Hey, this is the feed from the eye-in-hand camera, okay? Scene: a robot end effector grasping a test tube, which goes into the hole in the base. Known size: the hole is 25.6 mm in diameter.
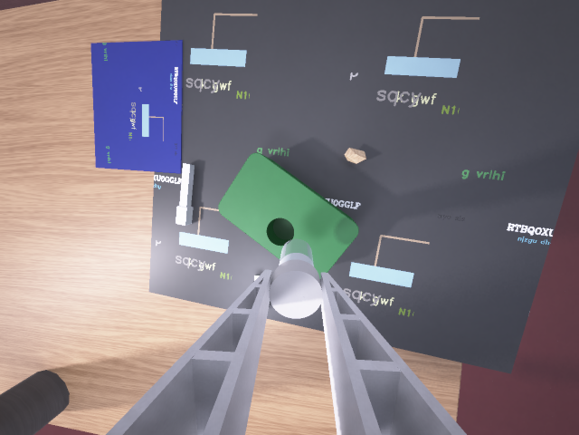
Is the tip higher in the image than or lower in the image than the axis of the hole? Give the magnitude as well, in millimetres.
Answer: lower, 10.3 mm
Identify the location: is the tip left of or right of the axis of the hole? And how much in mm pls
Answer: right, 19.1 mm
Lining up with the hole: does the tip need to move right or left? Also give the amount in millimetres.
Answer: left, 19.1 mm
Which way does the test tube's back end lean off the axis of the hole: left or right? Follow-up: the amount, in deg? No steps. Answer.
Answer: right, 7 degrees
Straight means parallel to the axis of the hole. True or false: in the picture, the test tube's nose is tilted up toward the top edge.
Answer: True
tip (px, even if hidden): (296, 252)
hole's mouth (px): (280, 232)
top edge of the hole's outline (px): (280, 217)
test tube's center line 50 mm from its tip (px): (295, 287)
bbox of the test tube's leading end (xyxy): [283, 239, 310, 265]
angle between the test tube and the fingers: 0 degrees
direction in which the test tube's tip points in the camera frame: [0.04, -0.23, 0.97]
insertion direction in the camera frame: [0.17, -0.12, 0.98]
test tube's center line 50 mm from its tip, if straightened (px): (284, 277)
